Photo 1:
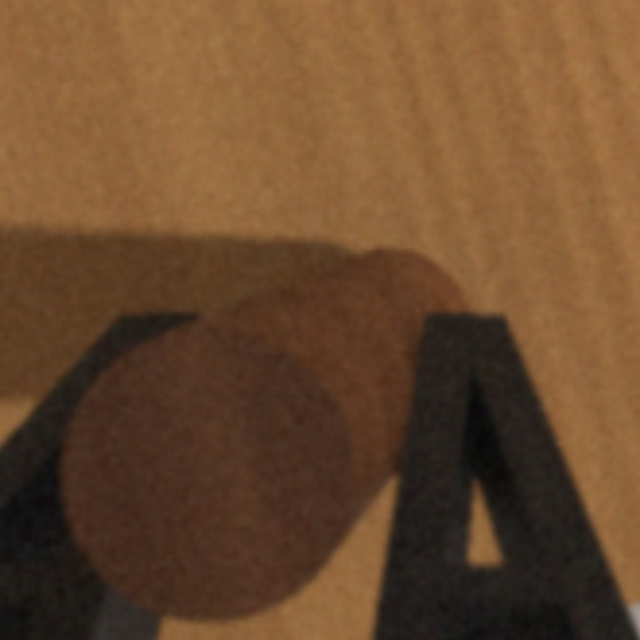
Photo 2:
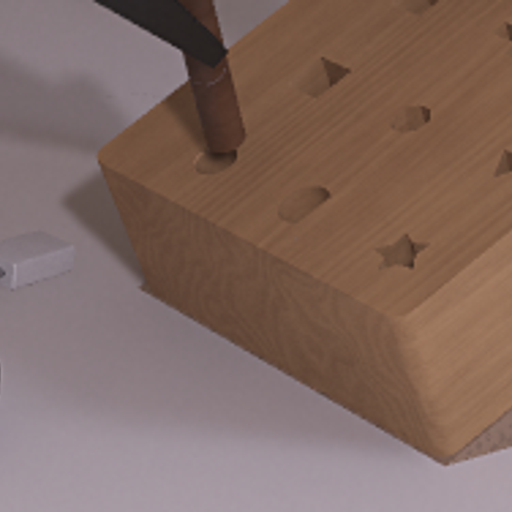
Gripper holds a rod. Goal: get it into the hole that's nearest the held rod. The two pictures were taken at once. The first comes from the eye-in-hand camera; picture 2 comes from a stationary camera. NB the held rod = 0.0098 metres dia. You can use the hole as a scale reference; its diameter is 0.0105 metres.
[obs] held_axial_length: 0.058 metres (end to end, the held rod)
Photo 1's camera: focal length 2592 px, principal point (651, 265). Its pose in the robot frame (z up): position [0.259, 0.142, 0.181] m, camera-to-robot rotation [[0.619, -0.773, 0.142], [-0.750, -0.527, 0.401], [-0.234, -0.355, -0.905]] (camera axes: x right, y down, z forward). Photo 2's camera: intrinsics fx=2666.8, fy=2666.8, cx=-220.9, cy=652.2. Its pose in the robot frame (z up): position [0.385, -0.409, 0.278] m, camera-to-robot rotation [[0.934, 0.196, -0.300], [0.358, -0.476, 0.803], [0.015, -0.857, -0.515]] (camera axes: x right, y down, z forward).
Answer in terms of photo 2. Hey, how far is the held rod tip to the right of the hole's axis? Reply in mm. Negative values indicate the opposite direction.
+4.1
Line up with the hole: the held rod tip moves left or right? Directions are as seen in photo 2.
Left
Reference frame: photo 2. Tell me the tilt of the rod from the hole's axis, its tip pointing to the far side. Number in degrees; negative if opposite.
+6
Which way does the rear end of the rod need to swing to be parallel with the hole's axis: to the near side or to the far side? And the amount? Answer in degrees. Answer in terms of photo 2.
Far side, 6 deg
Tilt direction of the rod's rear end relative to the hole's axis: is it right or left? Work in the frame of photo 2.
Right
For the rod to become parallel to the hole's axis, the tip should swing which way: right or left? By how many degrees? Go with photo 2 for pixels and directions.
Right, 4 deg
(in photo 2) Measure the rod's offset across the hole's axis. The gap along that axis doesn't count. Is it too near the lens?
Yes
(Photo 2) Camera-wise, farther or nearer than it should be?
Nearer
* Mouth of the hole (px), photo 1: (380, 390)
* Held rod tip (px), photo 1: (387, 336)
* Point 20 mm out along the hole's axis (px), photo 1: (292, 450)
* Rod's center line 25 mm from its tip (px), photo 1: (331, 380)
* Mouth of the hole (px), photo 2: (215, 159)
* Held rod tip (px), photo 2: (225, 138)
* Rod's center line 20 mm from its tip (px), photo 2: (210, 76)
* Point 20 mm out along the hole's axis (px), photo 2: (191, 95)
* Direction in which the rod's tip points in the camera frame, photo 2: [0.31, 0.59, 0.74]
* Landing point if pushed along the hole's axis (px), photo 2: (231, 155)
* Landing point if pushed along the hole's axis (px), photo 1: (407, 324)
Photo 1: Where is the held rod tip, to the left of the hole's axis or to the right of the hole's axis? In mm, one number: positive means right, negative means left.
+1.6
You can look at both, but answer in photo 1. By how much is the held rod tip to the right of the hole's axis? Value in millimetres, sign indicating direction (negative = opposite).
+1.6
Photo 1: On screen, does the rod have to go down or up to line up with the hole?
Down
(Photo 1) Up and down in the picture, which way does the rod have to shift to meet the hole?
Down
